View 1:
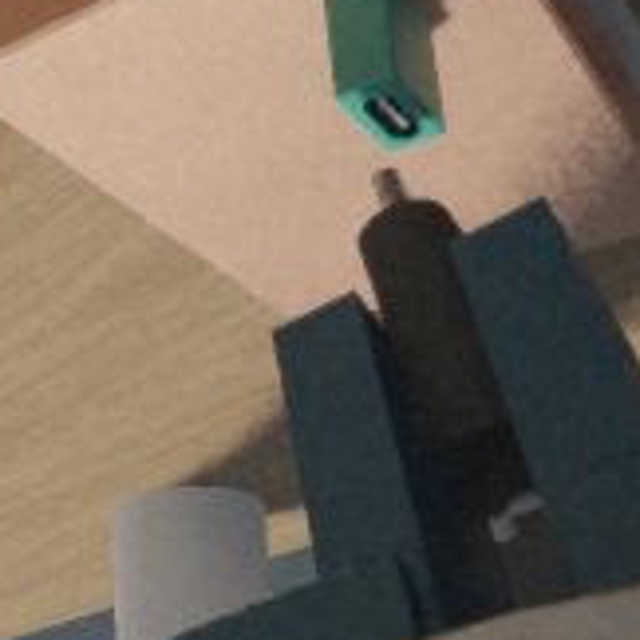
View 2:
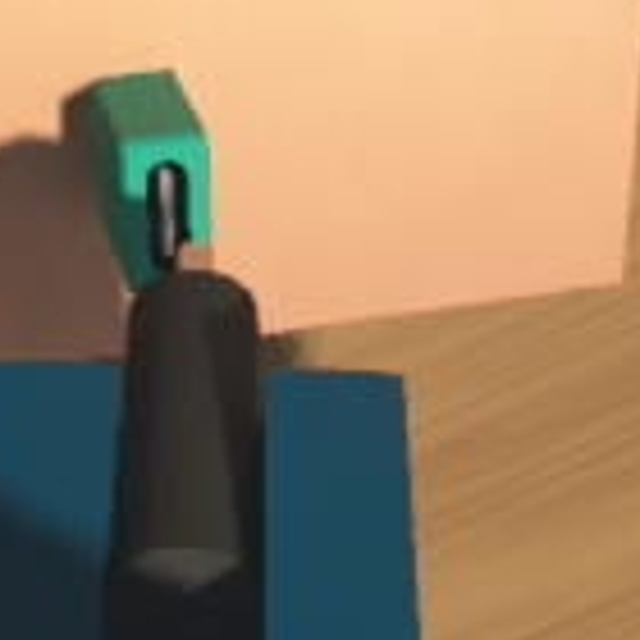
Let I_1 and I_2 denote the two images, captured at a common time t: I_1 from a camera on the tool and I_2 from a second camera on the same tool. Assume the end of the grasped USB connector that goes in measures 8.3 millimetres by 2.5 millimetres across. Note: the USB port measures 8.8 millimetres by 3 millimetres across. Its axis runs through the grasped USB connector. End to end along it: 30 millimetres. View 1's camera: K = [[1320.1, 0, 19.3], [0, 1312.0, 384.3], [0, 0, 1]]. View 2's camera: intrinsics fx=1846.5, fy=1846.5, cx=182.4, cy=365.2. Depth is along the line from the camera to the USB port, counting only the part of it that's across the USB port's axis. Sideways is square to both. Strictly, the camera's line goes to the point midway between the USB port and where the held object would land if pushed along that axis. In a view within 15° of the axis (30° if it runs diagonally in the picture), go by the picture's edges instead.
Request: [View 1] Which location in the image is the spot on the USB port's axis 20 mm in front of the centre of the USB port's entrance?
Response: (417, 311)

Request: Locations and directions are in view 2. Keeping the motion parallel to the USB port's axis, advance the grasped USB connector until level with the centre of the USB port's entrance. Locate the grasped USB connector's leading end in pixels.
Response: (169, 231)

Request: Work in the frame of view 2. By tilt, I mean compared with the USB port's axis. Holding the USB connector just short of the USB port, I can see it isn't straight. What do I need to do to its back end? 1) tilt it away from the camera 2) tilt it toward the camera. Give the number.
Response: 2

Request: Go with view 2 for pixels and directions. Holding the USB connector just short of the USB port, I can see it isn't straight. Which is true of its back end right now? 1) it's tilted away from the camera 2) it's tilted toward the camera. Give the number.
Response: 1

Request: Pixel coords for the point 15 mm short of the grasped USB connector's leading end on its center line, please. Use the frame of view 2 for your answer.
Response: (190, 446)

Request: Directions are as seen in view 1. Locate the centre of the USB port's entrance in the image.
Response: (392, 118)

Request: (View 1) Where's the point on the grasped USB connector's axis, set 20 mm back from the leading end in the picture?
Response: (464, 365)

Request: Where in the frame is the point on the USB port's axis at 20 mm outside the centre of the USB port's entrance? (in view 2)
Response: (234, 365)

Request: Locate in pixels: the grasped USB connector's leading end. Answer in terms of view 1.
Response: (398, 193)

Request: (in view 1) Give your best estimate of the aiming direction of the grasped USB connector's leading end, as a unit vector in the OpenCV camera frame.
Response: [-0.10, -0.79, 0.60]

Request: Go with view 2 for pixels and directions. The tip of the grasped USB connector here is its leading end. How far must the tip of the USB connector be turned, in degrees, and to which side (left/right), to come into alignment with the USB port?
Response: 16 degrees, left

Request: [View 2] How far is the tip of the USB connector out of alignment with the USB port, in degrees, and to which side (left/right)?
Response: 16 degrees, right

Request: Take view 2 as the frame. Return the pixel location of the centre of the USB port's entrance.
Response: (169, 218)

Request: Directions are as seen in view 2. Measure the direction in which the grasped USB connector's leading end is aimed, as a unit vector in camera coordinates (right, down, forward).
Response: [0.03, -0.65, 0.76]

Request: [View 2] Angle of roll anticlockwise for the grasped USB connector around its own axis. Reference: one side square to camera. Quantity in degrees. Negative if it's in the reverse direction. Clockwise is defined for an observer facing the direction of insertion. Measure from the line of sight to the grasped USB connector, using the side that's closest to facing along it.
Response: 1

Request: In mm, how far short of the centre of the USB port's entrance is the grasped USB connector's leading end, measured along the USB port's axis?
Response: 8.5 mm

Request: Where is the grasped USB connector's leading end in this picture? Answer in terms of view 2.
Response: (195, 289)

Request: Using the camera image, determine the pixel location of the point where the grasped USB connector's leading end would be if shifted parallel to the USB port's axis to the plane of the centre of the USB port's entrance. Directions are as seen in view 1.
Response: (387, 113)
